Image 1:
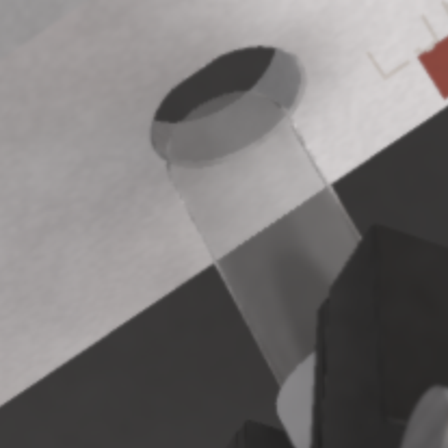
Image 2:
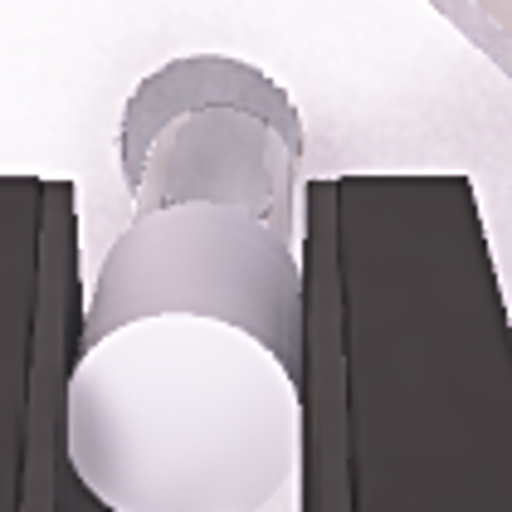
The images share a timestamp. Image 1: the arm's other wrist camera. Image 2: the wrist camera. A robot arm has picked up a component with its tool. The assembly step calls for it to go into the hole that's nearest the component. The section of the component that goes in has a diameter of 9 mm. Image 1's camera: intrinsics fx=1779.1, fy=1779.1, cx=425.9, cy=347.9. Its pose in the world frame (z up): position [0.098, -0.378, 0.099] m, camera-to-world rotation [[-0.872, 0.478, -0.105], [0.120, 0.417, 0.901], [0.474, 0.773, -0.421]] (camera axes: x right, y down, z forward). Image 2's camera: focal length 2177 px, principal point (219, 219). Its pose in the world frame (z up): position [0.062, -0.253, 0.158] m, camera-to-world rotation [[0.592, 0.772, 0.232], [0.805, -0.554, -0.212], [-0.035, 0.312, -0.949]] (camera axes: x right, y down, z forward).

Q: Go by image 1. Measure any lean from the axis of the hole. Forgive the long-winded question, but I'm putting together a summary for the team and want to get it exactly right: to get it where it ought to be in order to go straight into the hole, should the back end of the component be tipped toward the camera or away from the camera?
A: Away
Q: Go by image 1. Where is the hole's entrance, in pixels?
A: (229, 108)
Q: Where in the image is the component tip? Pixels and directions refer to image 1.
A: (223, 135)
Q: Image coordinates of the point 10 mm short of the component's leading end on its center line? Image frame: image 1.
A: (285, 246)
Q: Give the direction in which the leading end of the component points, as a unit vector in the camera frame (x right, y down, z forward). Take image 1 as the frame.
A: [-0.45, -0.77, 0.45]
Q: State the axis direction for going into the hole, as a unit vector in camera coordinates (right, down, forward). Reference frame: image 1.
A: [-0.47, -0.77, 0.42]
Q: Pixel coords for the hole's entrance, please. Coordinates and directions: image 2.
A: (209, 145)
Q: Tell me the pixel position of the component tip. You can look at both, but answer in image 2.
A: (220, 170)
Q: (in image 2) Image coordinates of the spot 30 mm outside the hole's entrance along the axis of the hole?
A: (185, 320)
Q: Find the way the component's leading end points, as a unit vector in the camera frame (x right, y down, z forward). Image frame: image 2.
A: [0.05, -0.35, 0.94]
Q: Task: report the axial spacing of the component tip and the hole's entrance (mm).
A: 2 mm
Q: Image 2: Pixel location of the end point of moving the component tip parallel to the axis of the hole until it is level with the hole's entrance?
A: (221, 162)
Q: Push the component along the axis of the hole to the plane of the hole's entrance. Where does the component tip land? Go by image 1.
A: (212, 116)
